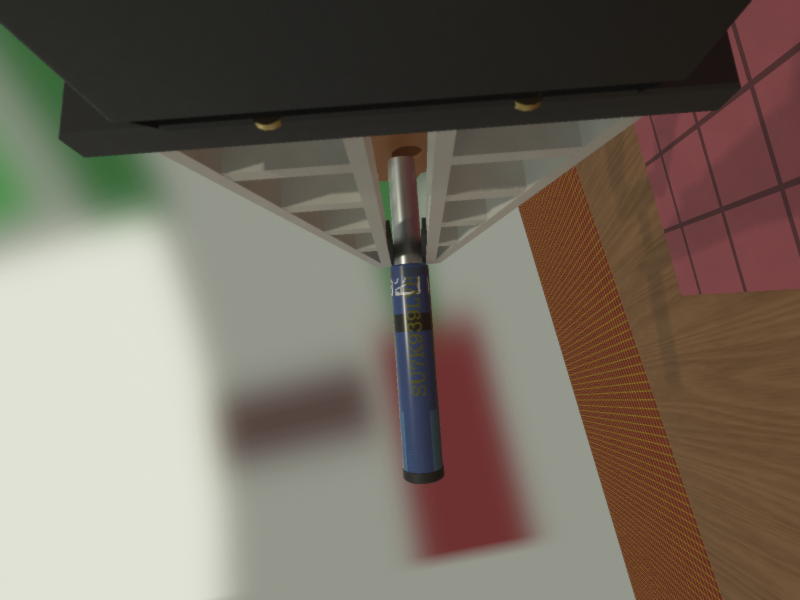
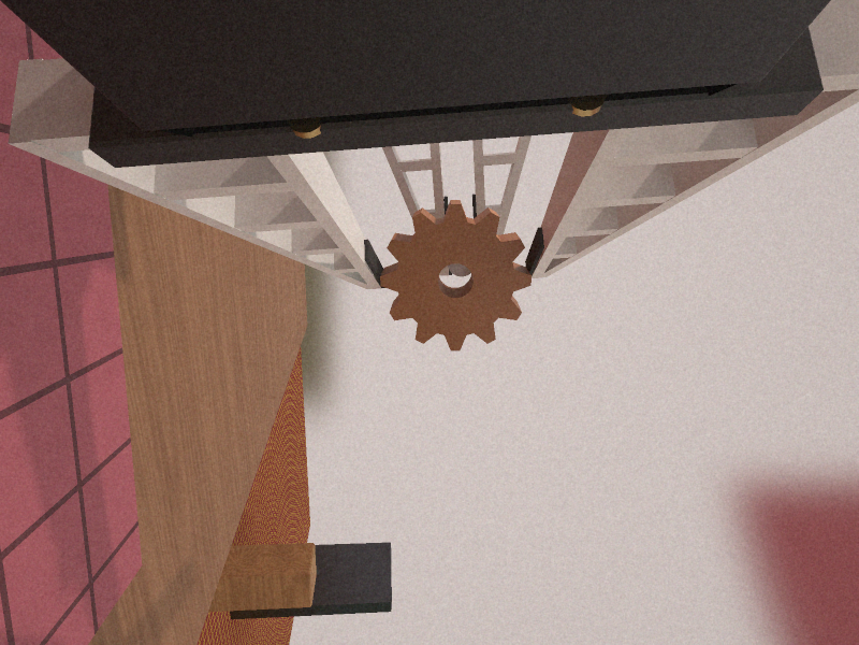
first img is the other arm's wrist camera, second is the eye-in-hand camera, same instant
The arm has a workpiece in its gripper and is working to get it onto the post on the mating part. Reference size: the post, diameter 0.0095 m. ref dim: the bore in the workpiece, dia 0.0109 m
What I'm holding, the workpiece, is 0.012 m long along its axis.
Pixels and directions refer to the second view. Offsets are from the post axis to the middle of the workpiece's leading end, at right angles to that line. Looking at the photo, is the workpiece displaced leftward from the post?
Yes

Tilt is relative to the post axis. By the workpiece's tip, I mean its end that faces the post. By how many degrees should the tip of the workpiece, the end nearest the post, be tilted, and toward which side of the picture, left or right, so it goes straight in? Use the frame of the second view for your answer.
3° to the right

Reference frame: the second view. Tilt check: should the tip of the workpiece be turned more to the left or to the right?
right

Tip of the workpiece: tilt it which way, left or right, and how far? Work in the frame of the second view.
3° to the right

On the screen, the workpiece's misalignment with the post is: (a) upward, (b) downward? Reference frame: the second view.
(b) downward

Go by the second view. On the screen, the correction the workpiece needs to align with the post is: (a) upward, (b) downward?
(a) upward

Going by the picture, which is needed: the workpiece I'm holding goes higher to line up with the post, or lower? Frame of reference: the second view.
higher

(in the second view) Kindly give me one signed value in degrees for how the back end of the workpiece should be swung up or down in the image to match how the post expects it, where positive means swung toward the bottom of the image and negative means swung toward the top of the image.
-7°

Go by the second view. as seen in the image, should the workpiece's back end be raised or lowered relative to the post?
it should be raised.
